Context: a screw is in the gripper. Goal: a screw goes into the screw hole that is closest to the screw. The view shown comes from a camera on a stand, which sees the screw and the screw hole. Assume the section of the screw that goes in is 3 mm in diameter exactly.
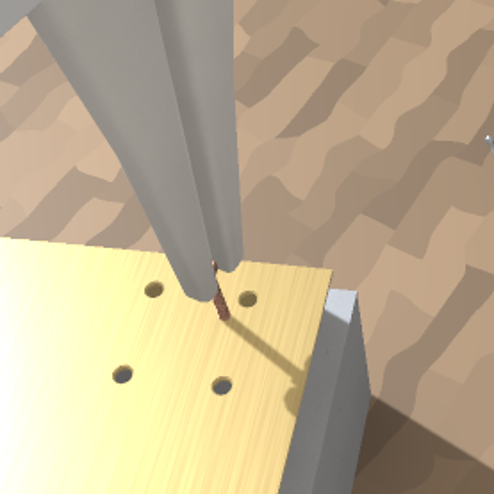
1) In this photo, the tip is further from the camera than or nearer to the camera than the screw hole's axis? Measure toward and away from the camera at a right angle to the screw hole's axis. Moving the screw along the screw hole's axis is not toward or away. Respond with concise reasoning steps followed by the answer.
Tip at [225, 316], screw hole at [248, 299]
Gap along the axis ≈ 0.7 mm
Pushed straight in, it lands at [225, 317]
Its miss has a component of 11.9 px nearer to the camera
Scale that way ≈ 3.21 px/mm
Offset = 11.9 / 3.21 = 3.7 mm
So: nearer
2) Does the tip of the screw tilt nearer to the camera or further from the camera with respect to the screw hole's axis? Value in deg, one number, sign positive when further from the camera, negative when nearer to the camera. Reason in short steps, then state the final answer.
If it were straight, the screw would be seen about 37° from end-on
It's seen about 33° from end-on
Its upper end leans 37 - 33 = 4° nearer to the camera, so its tip points further from the camera
So: 4
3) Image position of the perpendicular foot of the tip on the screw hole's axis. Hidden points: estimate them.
[247, 297]
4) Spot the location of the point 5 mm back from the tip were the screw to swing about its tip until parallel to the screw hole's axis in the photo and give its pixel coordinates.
[221, 304]
